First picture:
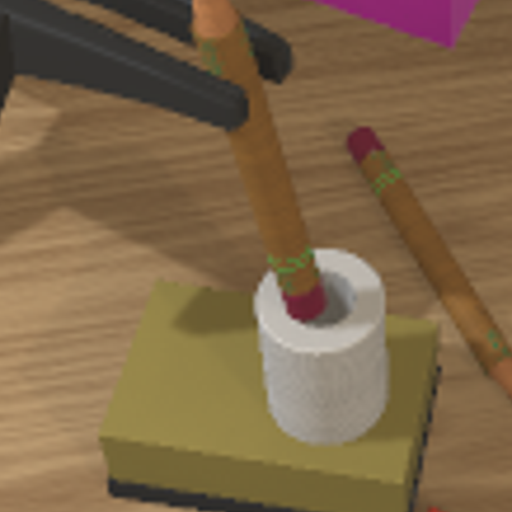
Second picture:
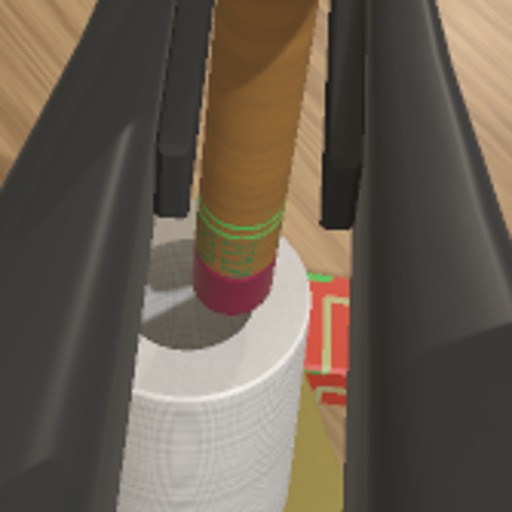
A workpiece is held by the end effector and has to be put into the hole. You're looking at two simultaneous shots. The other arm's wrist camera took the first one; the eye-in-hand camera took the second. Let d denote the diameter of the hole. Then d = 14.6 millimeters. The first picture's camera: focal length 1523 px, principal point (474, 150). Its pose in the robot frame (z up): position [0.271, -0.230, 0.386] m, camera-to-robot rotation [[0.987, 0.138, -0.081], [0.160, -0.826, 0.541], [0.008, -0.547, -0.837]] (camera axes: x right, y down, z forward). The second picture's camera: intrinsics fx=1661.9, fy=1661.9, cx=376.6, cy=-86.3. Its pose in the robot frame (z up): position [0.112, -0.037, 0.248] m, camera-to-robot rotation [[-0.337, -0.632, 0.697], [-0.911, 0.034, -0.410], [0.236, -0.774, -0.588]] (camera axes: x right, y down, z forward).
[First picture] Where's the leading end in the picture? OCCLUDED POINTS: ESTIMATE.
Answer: (307, 306)

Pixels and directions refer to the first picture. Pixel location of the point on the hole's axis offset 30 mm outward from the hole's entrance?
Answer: (313, 206)

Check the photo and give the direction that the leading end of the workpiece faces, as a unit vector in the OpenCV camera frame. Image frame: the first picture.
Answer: [0.12, 0.69, 0.71]

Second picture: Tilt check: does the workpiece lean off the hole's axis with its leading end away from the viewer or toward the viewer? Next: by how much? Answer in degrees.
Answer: Away, 9 deg

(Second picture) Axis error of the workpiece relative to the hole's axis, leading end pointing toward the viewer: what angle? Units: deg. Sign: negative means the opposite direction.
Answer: -9

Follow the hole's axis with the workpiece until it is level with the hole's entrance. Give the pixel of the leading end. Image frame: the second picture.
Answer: (230, 296)

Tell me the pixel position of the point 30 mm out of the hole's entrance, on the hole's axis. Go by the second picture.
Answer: (197, 102)

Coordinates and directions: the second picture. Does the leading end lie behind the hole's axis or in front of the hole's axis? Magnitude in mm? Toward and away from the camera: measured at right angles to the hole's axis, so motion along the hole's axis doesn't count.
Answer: 0 mm

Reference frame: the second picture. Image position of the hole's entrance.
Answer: (188, 293)

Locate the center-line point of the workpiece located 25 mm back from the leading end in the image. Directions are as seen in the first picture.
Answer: (281, 225)

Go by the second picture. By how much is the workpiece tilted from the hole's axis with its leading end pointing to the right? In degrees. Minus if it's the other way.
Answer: -1

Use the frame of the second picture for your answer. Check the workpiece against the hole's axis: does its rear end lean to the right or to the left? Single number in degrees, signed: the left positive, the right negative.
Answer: -1

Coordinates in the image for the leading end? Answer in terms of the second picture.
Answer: (231, 282)

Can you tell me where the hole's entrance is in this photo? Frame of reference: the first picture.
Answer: (320, 298)

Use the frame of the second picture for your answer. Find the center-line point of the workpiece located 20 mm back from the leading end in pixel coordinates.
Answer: (244, 184)

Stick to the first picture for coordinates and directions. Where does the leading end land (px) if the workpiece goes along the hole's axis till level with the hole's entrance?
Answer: (308, 313)
